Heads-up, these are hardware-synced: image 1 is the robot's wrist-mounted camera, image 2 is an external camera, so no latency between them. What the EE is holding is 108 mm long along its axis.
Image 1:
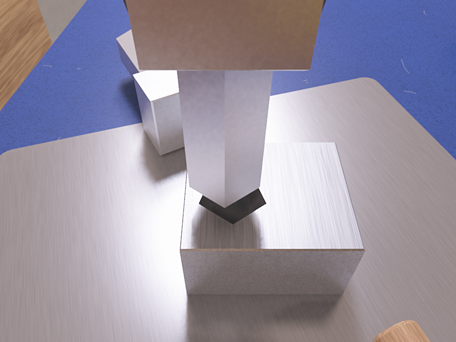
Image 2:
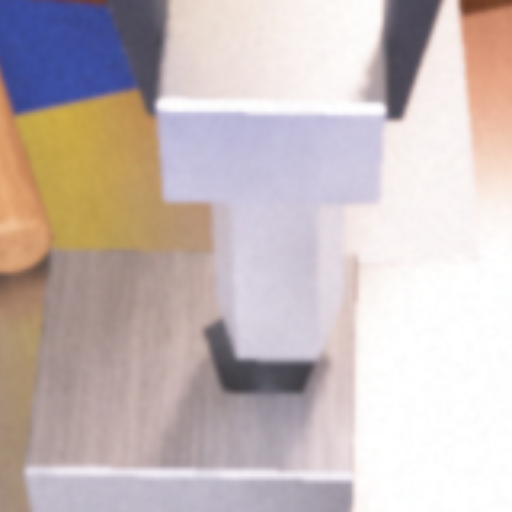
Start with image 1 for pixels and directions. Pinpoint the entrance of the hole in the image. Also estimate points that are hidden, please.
(232, 195)

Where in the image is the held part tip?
(224, 179)

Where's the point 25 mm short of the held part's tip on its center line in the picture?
(224, 141)

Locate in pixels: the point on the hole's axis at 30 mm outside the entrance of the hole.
(233, 152)

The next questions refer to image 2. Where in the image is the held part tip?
(279, 316)

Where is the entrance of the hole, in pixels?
(264, 347)

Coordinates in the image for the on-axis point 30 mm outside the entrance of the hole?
(263, 279)

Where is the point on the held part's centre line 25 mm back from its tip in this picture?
(278, 257)

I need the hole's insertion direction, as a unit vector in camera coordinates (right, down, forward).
[-0.02, 0.62, 0.79]

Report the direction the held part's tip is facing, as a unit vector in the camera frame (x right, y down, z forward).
[-0.02, 0.63, 0.78]

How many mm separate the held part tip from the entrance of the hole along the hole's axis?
12.7 mm

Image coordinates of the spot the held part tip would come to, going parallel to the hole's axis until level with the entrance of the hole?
(279, 344)

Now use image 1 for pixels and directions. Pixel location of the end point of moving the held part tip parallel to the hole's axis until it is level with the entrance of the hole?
(224, 196)

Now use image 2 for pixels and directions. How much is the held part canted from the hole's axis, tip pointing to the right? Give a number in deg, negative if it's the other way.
0.0
